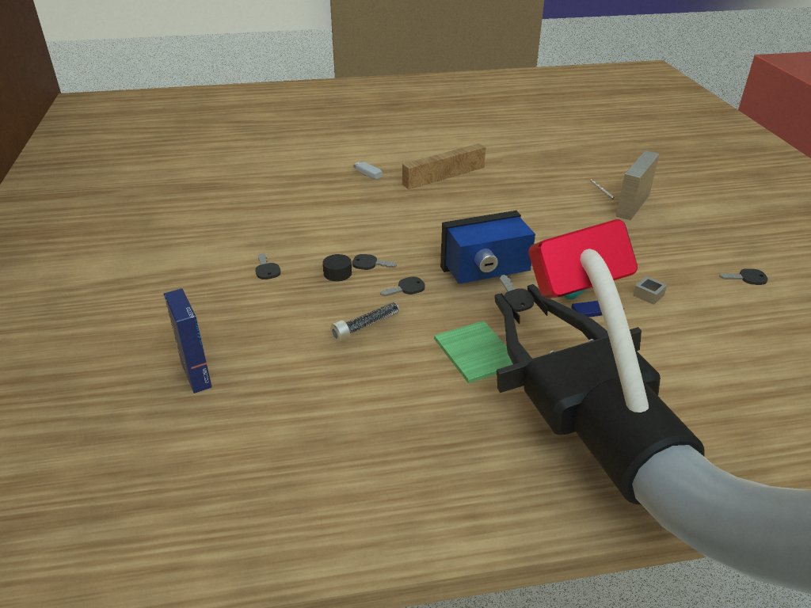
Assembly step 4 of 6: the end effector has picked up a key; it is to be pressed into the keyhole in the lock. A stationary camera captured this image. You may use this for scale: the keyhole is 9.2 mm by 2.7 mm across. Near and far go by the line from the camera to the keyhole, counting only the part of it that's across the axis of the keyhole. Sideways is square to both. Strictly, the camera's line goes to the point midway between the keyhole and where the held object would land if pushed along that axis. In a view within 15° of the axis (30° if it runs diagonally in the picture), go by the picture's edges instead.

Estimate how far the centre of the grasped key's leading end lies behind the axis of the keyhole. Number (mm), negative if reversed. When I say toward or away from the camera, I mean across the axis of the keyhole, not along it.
-5.9

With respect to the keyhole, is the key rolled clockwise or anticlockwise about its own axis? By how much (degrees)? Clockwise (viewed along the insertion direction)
Unclear from this view: probably between 14° clockwise and 22° anticlockwise. I'd look again from closer, or from another side.

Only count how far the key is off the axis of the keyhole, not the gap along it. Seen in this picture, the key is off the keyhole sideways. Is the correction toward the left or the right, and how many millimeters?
Toward the left, 3.7 mm

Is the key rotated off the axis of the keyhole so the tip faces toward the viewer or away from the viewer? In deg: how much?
6° toward

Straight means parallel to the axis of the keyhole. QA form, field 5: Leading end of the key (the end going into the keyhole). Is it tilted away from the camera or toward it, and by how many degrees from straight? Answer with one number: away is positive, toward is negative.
-6°

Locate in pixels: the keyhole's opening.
(489, 264)

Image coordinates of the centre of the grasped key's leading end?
(502, 275)

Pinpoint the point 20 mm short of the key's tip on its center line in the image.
(511, 289)

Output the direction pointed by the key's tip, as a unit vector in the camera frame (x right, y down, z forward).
[-0.32, -0.66, 0.68]

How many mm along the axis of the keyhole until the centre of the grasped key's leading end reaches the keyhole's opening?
31.9 mm

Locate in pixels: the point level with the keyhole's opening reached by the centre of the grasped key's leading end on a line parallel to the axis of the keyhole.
(489, 258)

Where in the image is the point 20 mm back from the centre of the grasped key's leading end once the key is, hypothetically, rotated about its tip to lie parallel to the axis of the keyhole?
(511, 287)

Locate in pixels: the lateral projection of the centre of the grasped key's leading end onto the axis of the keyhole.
(502, 281)
